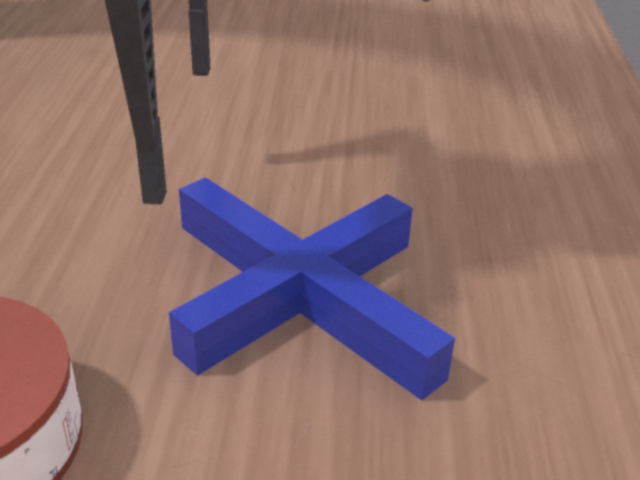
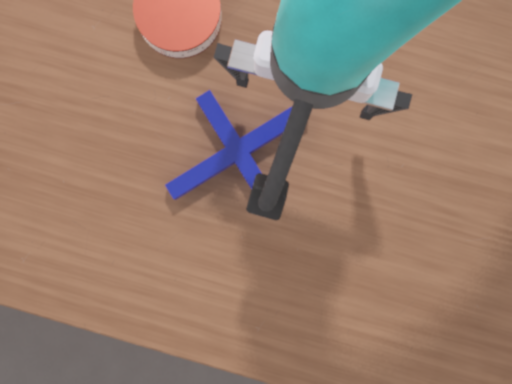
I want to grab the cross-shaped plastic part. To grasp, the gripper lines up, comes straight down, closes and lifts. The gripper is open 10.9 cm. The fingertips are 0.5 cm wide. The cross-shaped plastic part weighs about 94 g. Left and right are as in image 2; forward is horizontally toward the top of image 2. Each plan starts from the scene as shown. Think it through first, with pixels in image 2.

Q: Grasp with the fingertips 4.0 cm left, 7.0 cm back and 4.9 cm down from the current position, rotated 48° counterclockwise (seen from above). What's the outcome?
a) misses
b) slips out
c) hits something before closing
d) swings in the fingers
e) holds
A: Open fingertips: (215, 206) and (306, 147)
Their height above the table: 0.7 cm
Way in: clear.
The fingers overlap it by 1.6 cm from their tips.
Width at the pads: 1.5 cm
Once gripped, the pads press on it head-on.
Weight: about 94 g
Center of mass: (237, 151), 3.4 cm horizontally from the middle of where it's gripped
The pads can hold that.
Answer: e

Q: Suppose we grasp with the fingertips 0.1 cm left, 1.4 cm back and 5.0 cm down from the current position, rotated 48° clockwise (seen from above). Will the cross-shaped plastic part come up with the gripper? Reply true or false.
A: Open fingertips: (274, 73) and (324, 169)
Their height above the table: 0.7 cm
Way in: clear.
The fingers overlap it by 1.7 cm from their tips.
Width at the pads: 1.5 cm
Once gripped, the pads press on it head-on.
Weight: about 94 g
Center of mass: (237, 151), 6.9 cm horizontally from the middle of where it's gripped
The pads can hold that.
Answer: true

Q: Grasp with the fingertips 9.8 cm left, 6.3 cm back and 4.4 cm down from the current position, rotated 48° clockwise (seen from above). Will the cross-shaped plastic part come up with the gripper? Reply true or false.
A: Open fingertips: (178, 120) and (227, 218)
Their height above the table: 1.2 cm
Way in: clear.
The fingers overlap it by 1.1 cm from their tips.
Width at the pads: 1.6 cm
Once gripped, the pads press on it head-on.
Weight: about 94 g
Center of mass: (237, 151), 3.9 cm horizontally from the middle of where it's gripped
The pads can hold that.
Answer: true

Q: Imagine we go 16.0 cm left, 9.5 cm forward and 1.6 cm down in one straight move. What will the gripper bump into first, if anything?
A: Path of the gripper's tip: (304, 99) to (136, 4)
Height above the table: 5.7 cm to 4.1 cm
Nothing is in the way.
Answer: Nothing

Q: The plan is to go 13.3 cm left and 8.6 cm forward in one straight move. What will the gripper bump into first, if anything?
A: Path of the gripper's tip: (304, 99) to (163, 8)
Height above the table: 5.7 cm to 5.7 cm
Nothing is in the way.
Answer: Nothing
